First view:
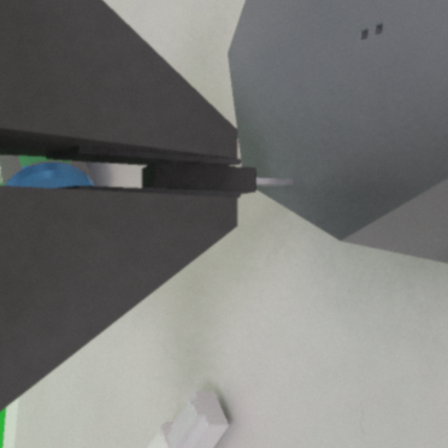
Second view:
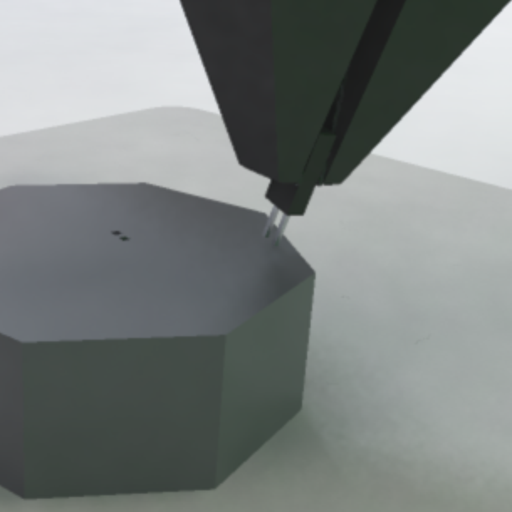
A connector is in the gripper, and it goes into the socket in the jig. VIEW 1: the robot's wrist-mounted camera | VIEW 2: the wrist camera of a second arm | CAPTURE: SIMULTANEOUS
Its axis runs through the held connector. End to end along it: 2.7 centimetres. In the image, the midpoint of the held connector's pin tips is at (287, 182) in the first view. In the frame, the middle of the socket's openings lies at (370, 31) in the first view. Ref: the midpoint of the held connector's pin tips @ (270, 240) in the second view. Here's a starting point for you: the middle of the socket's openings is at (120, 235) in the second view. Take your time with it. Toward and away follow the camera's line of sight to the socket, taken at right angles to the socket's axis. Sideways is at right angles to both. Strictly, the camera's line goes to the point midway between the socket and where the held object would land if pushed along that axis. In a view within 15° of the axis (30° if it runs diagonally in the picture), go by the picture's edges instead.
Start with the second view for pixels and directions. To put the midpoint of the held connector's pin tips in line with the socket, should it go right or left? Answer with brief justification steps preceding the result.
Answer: Leading end at (270, 240), socket at (120, 235)
Gap along the axis ≈ 0.7 mm
Pushed straight in, it lands at (269, 243)
Its miss has a component of 149.1 px right
Scale that way ≈ 4.72 px/mm
Offset = 149.1 / 4.72 = 31.6 mm
=> left

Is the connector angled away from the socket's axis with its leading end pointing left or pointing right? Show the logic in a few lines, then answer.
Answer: Leading end at (270, 240)
10 mm back along its center line: (286, 199)
If it were straight, that would be at (273, 196)
The difference has a component of 12.4 px right
At about 4.93 px/mm, that's 12.4 / 4.93 = 2.5 mm
Its rear end leans asin(2.5 / 10) = 14° that way, so its leading end points left
=> left

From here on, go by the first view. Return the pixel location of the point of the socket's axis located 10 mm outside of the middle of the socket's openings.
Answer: (329, 10)

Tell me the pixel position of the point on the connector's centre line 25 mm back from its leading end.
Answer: (158, 178)

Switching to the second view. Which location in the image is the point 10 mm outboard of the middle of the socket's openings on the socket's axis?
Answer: (122, 191)

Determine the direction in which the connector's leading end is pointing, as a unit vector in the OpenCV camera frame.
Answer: [-0.25, 0.87, 0.42]

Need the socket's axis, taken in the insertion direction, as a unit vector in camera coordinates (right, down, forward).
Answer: [-0.01, 0.95, 0.32]

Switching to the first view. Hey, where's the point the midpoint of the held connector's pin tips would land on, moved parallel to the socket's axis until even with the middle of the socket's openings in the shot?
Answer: (290, 183)

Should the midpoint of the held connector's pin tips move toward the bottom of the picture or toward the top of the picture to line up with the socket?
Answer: up

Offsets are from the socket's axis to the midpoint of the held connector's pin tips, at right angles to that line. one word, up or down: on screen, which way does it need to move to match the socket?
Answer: up
